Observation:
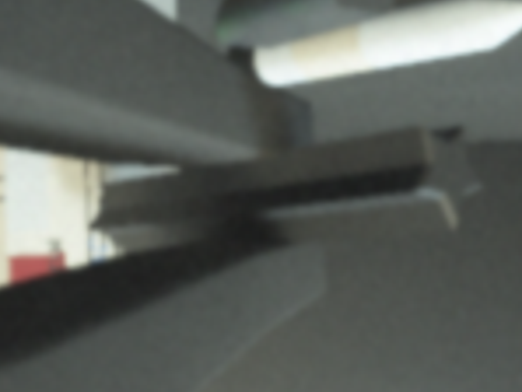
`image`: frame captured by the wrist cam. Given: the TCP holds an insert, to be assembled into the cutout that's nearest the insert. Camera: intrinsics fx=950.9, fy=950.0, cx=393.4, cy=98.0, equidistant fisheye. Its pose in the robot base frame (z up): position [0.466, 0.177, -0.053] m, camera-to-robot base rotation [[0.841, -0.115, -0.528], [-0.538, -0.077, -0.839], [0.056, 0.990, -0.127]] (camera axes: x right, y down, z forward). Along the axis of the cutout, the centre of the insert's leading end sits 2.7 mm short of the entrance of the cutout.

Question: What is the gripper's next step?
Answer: Tilt the insert's tail end 2° toward the bottom of the picture and 8° to the far side, pivoting on its tip. Roll it 2° clockwise, as seen from its tail end. Shift the insert 1 mm to the far side. Then push it straight in.

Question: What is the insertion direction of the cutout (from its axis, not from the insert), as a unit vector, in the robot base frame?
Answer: [-1.00, 0.00, 0.00]

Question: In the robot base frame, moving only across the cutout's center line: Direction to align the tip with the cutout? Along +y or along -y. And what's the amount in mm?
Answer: -y, 1 mm

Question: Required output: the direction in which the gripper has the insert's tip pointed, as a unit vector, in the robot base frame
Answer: [-0.99, -0.14, 0.04]

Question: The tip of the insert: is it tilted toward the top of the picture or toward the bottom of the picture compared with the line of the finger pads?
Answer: Down

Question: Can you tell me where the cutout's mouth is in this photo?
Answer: [115, 216]

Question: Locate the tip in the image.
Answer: [120, 215]

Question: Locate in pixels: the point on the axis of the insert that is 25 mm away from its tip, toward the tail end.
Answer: [209, 204]

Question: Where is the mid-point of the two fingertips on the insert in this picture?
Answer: [253, 201]

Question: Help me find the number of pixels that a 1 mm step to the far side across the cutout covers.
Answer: 4.3

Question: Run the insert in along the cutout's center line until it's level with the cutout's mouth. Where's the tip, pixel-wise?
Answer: [110, 216]
